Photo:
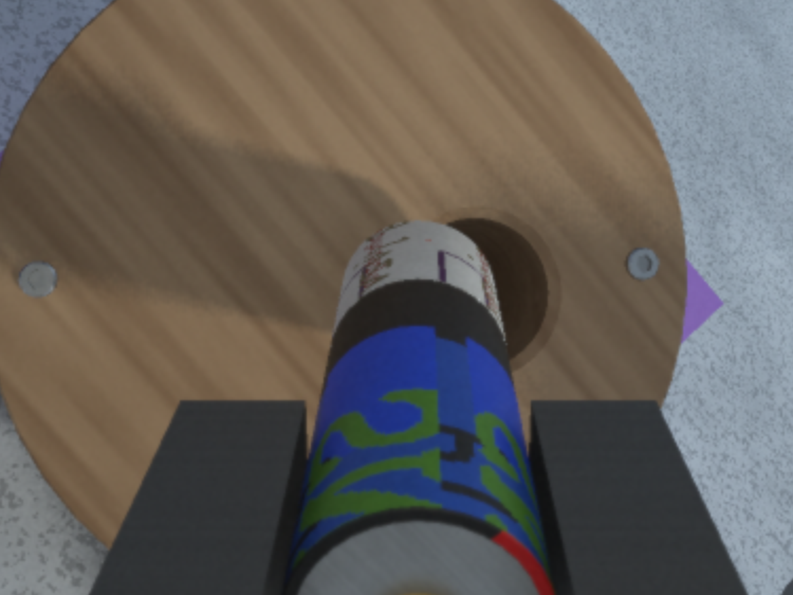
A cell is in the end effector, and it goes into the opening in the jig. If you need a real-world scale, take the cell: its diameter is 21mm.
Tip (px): x=418, y=292
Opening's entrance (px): x=477, y=293
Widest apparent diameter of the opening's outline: 153 px
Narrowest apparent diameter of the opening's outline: 148 px
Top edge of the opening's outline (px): x=477, y=217
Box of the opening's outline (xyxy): [402, 217, 551, 369]
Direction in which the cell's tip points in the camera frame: [0.00, -0.32, 0.95]

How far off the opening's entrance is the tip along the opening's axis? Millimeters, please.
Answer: Can't tell exactly when looking along the axis: probably 0 to 13 mm. A side view would settle it.
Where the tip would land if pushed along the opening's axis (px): x=409, y=292
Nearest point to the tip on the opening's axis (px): x=490, y=293

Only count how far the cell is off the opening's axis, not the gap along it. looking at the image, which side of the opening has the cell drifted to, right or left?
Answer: left

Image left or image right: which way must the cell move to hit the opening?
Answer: Image right

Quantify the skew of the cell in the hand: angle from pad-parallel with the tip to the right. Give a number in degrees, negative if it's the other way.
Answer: 0.0

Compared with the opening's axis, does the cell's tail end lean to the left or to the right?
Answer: Left

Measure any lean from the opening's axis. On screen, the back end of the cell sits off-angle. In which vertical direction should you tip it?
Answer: Up

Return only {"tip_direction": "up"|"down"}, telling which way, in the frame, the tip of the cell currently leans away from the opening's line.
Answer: {"tip_direction": "up"}
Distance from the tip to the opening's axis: 10.3 mm
